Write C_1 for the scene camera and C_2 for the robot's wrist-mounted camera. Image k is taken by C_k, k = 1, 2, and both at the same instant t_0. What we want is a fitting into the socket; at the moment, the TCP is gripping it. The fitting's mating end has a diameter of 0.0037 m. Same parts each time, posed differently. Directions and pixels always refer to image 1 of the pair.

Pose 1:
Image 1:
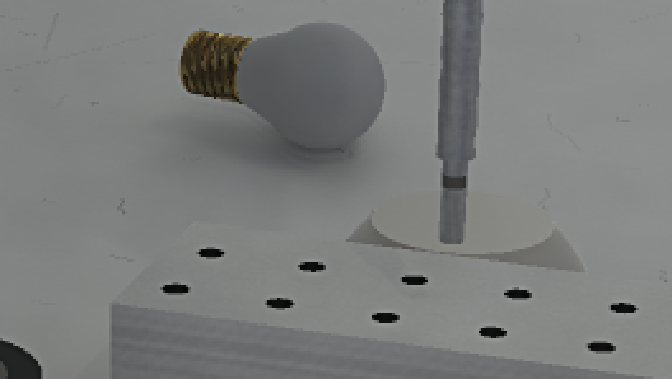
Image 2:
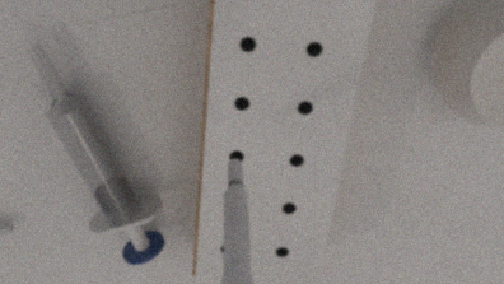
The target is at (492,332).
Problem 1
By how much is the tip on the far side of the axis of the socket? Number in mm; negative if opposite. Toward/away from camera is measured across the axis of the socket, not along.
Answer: 0.4
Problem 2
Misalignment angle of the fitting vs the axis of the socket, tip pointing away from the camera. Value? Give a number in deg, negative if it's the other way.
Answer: 0
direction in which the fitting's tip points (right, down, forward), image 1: [-0.05, 0.92, 0.38]

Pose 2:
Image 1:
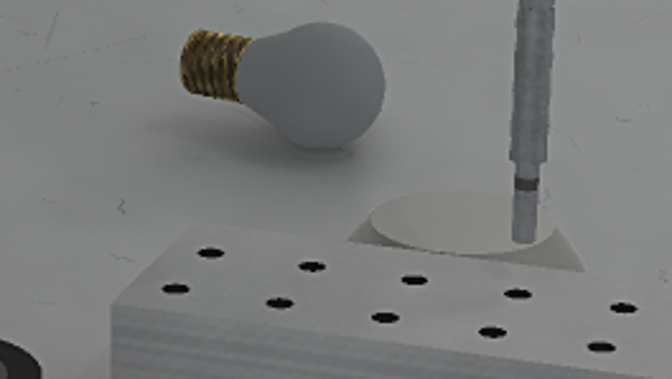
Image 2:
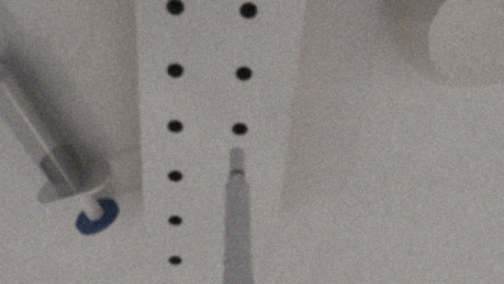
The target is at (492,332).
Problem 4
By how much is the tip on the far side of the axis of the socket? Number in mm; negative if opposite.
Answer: 15.2
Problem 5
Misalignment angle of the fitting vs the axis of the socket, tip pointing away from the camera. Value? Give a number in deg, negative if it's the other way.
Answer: 0
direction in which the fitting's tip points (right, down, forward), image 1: [-0.05, 0.92, 0.38]

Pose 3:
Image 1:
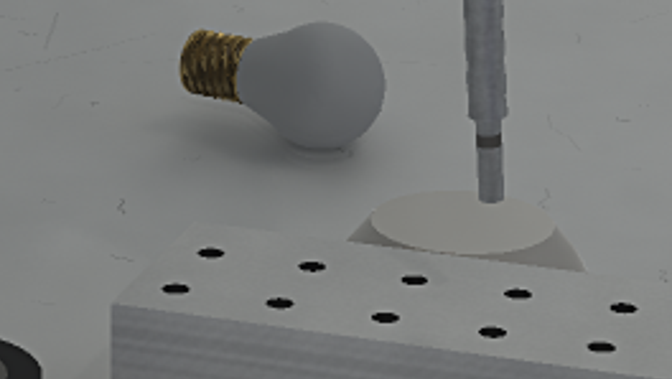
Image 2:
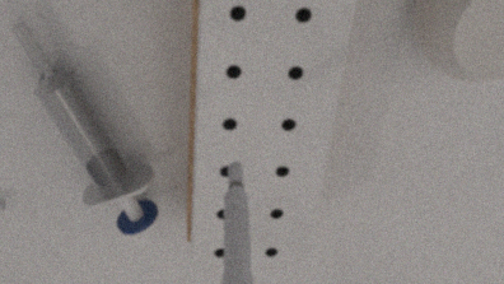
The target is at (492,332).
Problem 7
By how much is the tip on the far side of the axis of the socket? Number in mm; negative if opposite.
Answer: 0.1
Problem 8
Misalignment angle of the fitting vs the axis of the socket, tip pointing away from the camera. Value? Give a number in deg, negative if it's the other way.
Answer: 3
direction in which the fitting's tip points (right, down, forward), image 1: [0.04, 0.90, 0.44]
